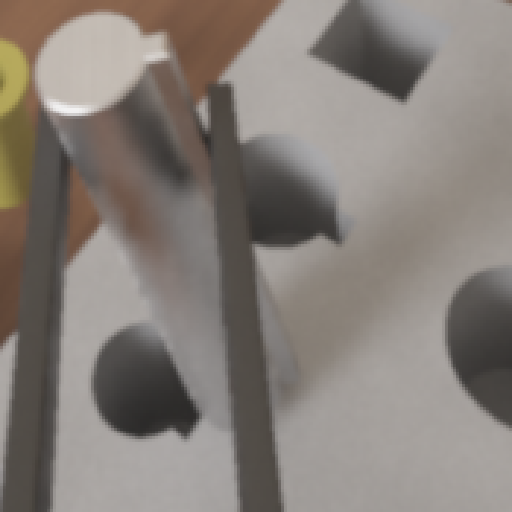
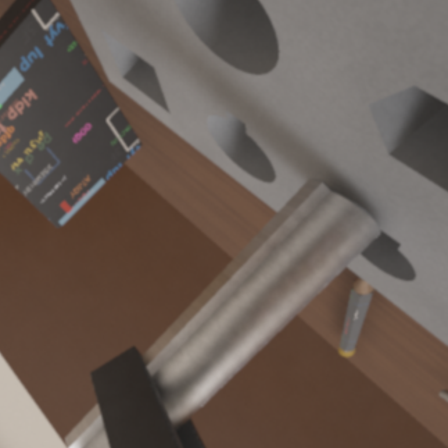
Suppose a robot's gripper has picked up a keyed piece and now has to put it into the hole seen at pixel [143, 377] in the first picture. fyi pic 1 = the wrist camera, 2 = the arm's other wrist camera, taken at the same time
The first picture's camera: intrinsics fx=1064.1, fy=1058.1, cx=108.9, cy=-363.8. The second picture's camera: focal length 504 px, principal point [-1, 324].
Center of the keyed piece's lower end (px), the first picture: [237, 379]
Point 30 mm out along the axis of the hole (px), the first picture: [106, 251]
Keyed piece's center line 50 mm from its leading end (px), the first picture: [131, 149]
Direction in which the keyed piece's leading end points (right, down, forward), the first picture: [0.30, 0.84, 0.45]
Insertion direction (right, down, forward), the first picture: [0.17, 0.86, 0.48]
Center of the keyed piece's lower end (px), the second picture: [347, 208]
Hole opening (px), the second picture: [378, 252]
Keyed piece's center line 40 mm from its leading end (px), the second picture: [182, 375]
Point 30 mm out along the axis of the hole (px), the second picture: [244, 359]
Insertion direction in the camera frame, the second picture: [0.70, -0.68, -0.24]
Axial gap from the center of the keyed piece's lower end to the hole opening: 1.0 mm
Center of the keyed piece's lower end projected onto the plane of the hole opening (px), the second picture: [352, 204]
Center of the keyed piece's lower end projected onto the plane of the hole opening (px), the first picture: [238, 383]
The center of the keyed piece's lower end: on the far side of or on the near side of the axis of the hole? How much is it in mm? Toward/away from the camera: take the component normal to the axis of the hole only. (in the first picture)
Near side, 4.3 mm
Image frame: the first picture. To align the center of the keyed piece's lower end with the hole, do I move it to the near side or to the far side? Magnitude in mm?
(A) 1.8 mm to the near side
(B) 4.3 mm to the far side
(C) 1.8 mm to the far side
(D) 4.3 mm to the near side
B
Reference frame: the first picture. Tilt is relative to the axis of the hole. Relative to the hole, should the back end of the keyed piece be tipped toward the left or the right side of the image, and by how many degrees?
Toward the right side, 7 degrees
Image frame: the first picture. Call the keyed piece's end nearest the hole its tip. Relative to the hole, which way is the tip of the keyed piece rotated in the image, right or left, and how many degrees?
Right, 7 degrees
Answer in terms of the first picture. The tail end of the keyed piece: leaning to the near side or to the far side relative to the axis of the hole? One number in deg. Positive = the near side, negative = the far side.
-3
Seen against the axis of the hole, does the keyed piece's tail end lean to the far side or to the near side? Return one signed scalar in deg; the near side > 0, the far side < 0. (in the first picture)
-3
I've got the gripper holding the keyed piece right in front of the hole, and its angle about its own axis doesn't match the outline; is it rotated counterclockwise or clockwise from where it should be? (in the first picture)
It's rotated 40° counterclockwise from where it should be.
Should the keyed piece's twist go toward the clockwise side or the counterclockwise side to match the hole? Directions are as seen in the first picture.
clockwise
